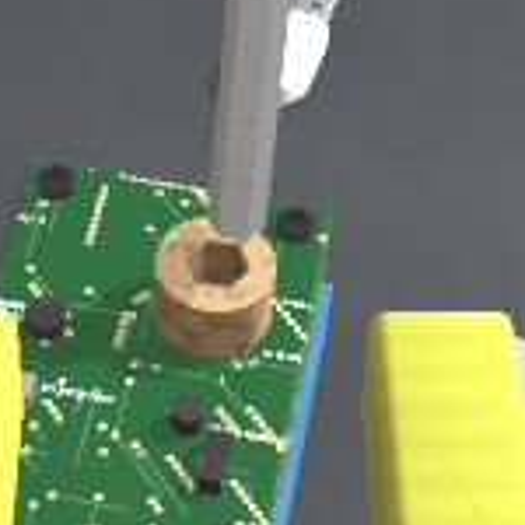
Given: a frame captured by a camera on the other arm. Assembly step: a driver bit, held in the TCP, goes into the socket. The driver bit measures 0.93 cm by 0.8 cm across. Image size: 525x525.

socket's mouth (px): (216, 263)
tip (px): (235, 224)
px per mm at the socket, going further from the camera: 4.9
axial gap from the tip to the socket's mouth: 7.2 mm
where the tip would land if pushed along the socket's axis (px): (233, 252)
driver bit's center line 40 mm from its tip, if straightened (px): (251, 46)
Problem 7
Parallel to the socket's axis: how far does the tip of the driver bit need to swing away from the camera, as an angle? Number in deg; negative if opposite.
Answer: 9
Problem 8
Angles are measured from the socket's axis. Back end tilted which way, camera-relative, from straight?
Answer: Away from the camera.
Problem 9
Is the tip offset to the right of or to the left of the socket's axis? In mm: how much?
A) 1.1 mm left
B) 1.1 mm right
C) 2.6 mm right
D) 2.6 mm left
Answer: C
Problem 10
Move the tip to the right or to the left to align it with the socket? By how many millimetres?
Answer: left, 2.6 mm
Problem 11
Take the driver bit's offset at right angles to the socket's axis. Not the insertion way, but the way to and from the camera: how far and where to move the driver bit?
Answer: 2.4 mm closer to the camera
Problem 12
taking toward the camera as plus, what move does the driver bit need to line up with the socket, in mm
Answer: +2.4 mm
